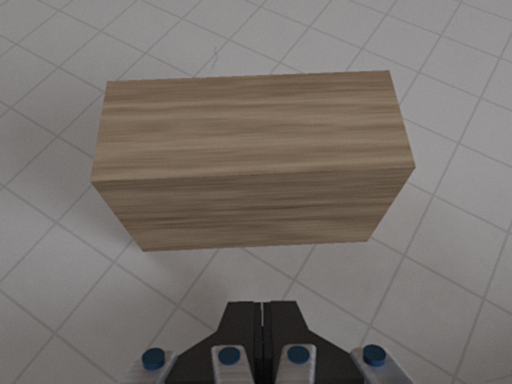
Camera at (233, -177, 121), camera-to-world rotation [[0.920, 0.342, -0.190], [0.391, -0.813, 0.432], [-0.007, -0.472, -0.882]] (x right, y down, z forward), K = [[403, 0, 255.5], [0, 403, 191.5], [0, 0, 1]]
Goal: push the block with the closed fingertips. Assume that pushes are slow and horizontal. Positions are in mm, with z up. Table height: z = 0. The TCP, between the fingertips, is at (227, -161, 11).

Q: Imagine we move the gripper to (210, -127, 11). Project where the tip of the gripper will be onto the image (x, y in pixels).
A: (253, 202)

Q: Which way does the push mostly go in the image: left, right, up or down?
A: up

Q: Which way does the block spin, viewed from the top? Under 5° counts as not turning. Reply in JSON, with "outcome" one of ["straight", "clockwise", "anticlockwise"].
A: {"outcome": "straight"}
